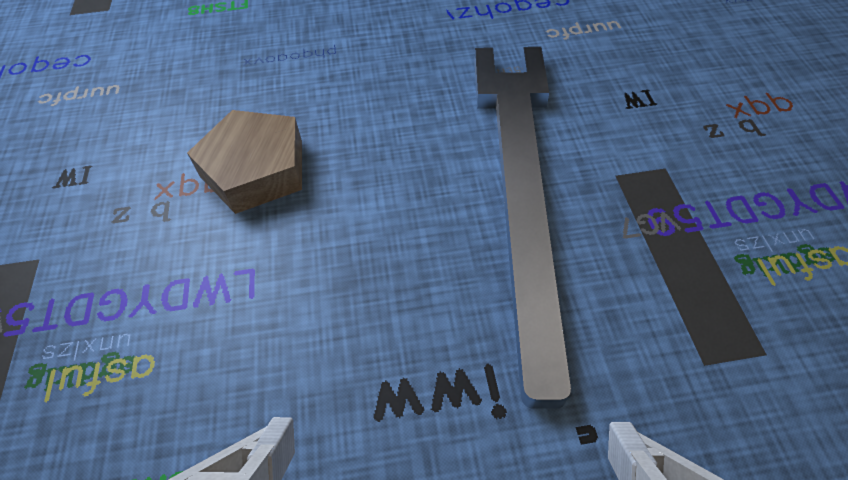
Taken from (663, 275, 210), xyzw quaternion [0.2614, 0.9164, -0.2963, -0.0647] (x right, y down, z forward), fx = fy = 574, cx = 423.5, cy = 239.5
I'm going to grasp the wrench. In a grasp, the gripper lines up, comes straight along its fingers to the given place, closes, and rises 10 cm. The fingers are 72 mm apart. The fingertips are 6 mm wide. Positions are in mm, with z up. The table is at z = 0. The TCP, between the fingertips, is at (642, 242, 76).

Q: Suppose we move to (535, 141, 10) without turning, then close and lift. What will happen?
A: It's held firmly, and lifts cleanly.

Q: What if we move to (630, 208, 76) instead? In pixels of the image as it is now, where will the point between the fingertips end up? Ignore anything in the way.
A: (417, 301)

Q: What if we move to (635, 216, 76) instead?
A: (418, 335)
